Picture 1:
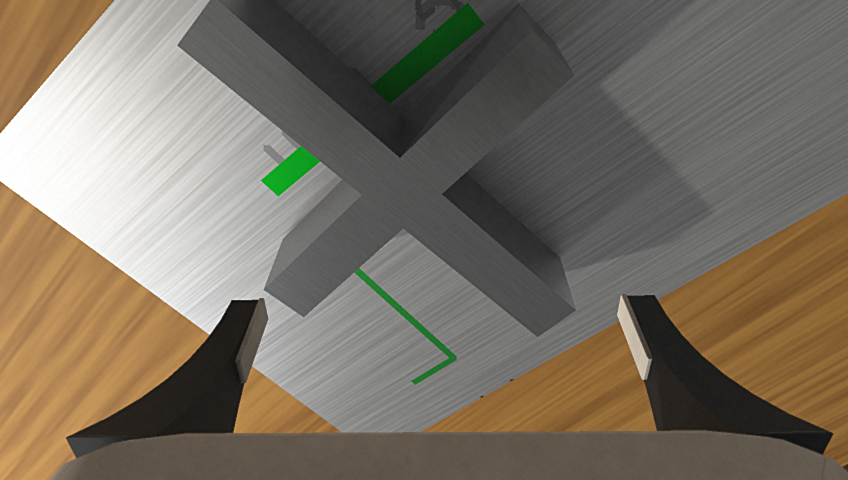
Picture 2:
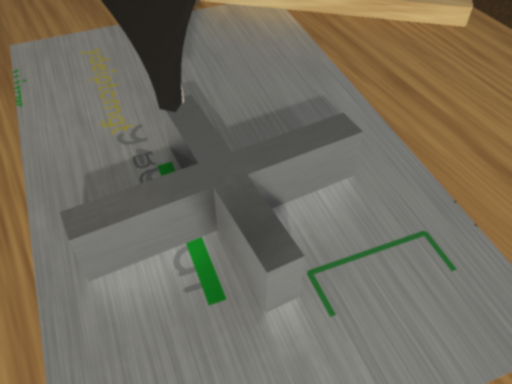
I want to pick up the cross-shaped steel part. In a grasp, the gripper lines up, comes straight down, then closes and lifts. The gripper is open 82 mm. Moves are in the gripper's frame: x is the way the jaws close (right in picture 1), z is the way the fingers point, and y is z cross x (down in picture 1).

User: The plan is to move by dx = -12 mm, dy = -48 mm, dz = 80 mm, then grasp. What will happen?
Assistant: A finger hits the cross-shaped steel part on the way in.

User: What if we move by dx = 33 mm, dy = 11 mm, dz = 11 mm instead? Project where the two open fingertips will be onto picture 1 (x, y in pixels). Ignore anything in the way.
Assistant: (411, 312) and (732, 309)
